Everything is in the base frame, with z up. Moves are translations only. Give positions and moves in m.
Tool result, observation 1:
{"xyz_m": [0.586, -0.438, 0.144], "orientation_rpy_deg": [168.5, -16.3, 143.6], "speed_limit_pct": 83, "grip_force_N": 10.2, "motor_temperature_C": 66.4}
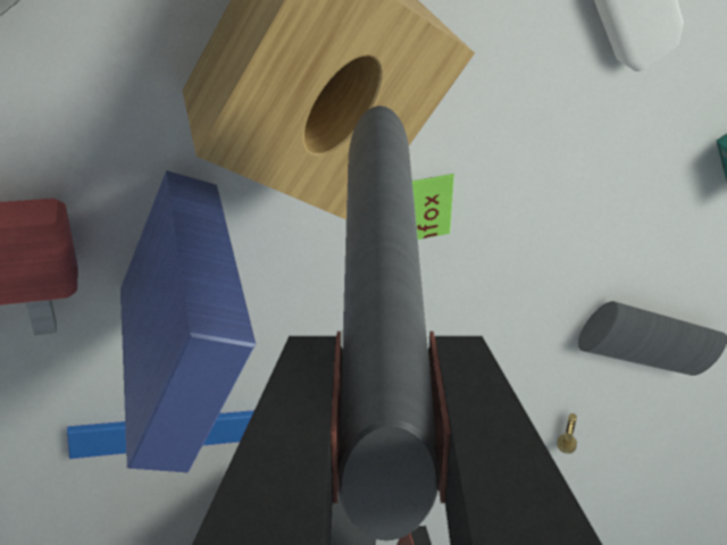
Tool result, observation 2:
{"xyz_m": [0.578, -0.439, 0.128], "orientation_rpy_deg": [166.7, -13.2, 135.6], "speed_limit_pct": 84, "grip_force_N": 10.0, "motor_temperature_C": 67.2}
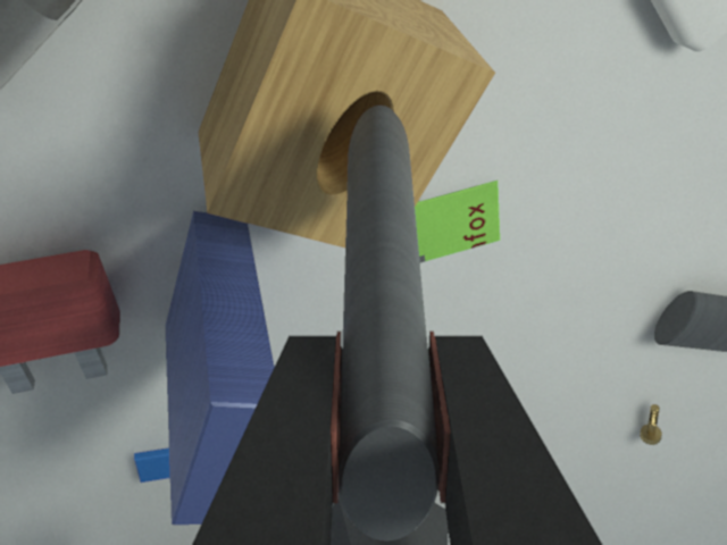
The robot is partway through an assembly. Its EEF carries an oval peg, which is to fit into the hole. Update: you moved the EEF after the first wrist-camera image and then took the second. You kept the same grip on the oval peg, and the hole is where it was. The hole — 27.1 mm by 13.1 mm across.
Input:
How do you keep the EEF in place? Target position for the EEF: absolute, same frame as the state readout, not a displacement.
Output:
[0.578, -0.439, 0.128]
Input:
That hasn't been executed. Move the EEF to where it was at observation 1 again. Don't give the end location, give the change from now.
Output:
[0.008, 0.001, 0.016]
